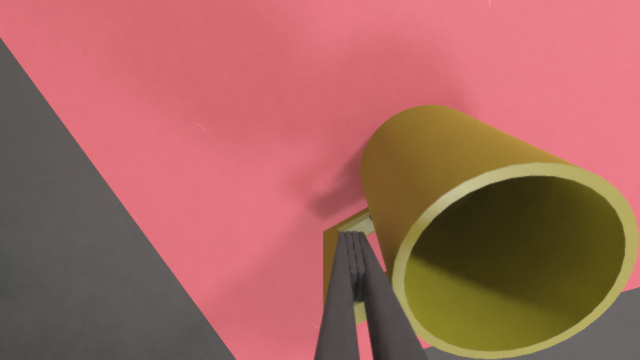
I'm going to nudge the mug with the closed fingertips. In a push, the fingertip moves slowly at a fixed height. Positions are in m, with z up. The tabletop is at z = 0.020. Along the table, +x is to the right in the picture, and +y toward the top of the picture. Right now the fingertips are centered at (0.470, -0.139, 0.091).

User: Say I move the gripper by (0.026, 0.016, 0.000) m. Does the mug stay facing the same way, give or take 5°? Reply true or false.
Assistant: false

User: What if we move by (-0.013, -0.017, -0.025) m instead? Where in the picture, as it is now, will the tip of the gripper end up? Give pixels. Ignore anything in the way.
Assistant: (316, 244)

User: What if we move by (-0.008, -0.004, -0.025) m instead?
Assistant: (327, 219)

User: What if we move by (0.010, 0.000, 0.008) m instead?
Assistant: (382, 257)

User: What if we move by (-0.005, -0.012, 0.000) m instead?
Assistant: (337, 270)

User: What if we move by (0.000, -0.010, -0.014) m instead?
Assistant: (347, 244)

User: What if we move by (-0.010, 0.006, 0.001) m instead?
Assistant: (322, 230)

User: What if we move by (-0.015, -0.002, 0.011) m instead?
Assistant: (309, 269)

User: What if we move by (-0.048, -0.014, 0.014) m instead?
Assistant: (210, 303)
